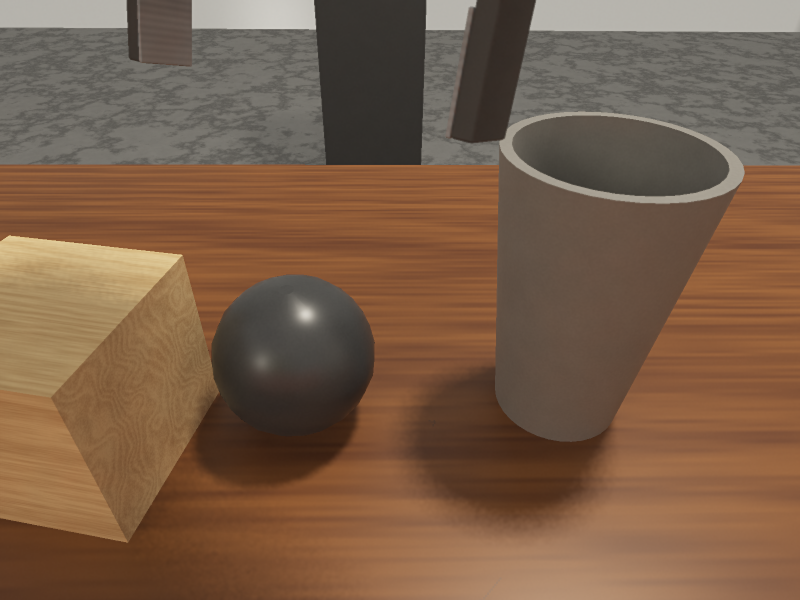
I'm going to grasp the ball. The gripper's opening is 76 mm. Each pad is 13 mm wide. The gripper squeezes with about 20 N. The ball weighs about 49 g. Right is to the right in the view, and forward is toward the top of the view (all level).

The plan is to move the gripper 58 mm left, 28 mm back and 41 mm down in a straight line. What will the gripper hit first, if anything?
Nothing
